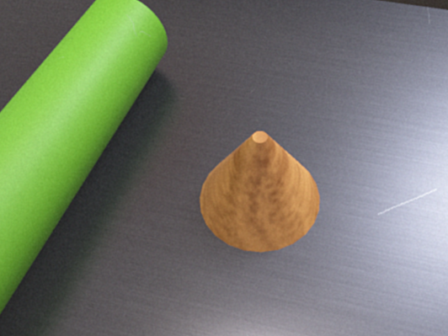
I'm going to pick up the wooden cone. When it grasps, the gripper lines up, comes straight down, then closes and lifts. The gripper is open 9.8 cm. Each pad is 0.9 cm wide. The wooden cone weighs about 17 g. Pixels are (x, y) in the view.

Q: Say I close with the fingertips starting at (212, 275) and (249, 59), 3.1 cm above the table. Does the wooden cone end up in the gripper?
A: No
